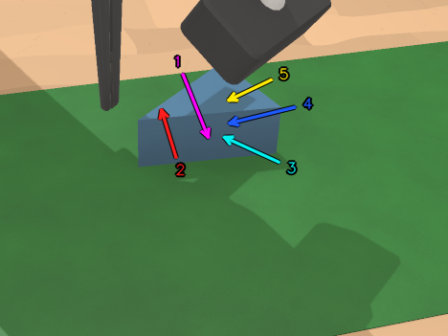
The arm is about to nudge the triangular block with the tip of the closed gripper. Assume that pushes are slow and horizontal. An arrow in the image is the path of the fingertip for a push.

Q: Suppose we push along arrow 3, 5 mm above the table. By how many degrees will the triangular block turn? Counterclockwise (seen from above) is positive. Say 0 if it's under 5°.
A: 25
